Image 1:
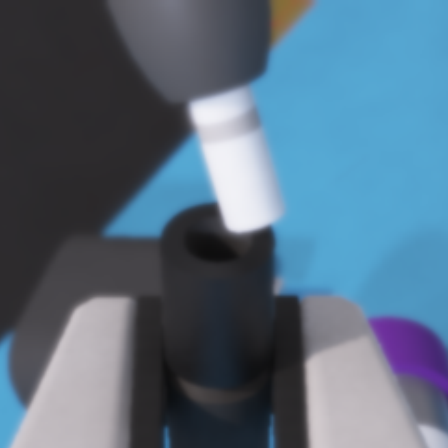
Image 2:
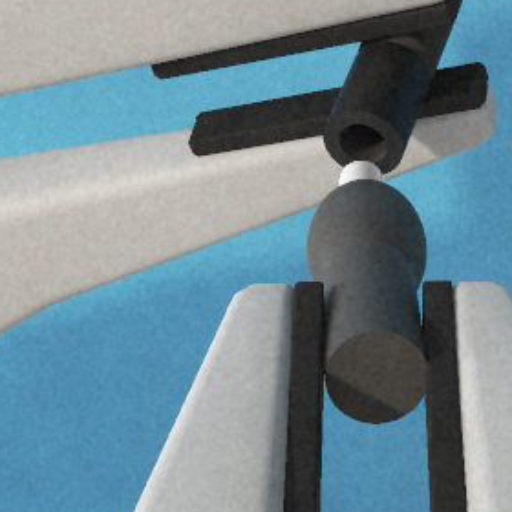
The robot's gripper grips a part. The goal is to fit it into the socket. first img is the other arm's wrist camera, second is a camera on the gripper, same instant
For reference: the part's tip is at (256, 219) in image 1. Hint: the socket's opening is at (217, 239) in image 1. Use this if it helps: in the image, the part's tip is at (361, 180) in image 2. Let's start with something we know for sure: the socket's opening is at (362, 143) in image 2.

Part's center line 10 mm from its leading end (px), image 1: (207, 53)
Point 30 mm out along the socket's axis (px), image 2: (251, 414)
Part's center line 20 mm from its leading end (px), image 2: (368, 275)
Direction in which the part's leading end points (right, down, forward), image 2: [-0.02, -0.48, 0.88]
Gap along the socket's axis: 2 mm
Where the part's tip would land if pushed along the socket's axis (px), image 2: (367, 165)
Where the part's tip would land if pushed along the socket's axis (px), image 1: (256, 243)
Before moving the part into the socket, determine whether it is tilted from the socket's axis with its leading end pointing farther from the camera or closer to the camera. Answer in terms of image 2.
Farther
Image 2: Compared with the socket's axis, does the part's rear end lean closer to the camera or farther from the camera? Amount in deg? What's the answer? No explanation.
27 degrees closer
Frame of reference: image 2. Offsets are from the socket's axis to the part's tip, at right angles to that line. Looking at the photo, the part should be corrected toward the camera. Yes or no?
Yes
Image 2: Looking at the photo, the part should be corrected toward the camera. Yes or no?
Yes
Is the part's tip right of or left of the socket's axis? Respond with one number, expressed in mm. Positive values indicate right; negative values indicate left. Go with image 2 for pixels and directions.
+1
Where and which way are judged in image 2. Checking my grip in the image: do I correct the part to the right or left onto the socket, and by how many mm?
Left, 1 mm
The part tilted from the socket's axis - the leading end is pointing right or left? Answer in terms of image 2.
Left
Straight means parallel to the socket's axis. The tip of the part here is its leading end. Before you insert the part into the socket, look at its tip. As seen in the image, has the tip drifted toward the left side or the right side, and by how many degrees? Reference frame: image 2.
The left side, 9 degrees
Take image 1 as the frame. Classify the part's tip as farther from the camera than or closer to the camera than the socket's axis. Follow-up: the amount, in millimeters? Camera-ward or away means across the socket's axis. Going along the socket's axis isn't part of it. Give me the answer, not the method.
0 mm
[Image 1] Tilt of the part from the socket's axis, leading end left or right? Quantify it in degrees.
16 degrees right
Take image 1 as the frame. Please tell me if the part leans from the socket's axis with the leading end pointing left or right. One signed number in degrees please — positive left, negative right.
-16
